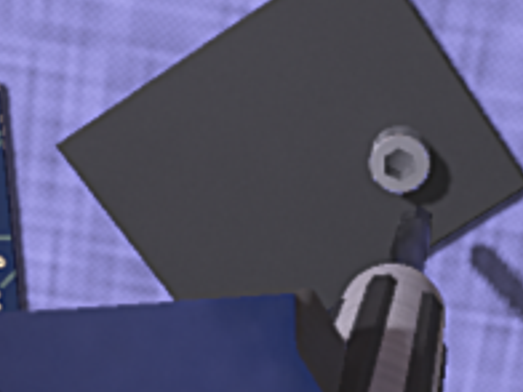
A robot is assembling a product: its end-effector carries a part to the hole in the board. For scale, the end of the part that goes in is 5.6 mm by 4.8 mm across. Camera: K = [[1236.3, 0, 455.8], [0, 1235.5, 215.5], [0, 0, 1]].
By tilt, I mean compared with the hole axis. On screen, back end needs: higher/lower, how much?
Lower, 4°
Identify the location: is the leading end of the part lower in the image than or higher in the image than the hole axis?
Lower
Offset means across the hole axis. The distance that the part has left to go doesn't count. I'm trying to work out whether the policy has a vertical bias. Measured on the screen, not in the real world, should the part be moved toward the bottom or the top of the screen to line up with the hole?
Top
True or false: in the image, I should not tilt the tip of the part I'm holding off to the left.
False
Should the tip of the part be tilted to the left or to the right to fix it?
The tip should be tilted to the left.
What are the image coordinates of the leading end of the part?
(417, 220)
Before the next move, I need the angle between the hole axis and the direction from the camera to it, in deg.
14
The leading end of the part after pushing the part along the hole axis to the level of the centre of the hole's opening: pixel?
(418, 204)
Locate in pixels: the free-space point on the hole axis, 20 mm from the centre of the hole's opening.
(394, 195)
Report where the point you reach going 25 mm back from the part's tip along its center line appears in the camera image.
(407, 258)
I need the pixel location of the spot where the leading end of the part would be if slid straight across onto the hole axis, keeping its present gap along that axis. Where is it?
(397, 179)
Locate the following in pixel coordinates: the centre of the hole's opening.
(399, 164)
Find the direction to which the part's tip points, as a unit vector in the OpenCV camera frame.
[0.03, -0.22, 0.97]
